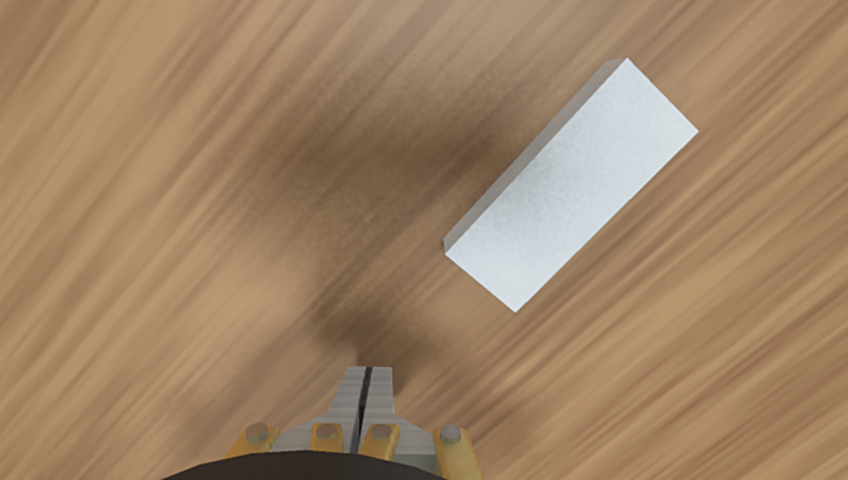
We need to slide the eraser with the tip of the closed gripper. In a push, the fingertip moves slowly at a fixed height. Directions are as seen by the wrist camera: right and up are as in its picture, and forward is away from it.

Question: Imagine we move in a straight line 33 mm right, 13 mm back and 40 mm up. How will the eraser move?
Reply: It slides along with almost no turn.

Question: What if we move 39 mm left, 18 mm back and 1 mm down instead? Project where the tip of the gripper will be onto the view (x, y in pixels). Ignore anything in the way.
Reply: [203, 419]

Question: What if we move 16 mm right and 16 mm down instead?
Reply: [426, 449]

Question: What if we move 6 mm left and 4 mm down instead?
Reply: [347, 406]

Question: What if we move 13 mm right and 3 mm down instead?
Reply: [416, 405]
